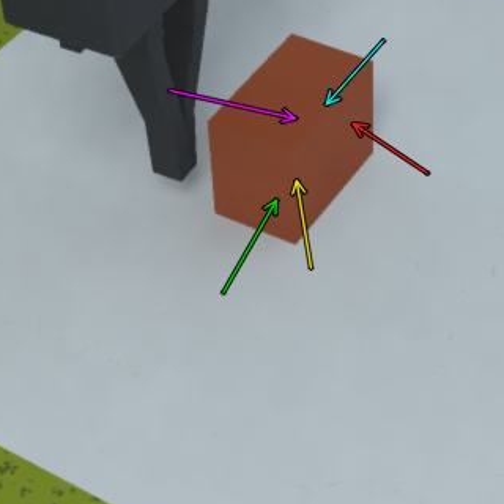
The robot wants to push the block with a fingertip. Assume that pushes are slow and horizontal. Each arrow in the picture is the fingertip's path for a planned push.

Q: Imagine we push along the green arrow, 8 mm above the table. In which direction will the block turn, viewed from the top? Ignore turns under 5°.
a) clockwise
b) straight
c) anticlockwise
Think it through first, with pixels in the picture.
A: The push goes from (223, 292) to (276, 200).
In the picture, it goes mostly up.
The center of mass is at (293, 137). Projected to the push's height, it's at (294, 168).
The push's line passes through the center of mass.
Pushing up, through the center of mass, slides it with almost no turn.
Answer: b
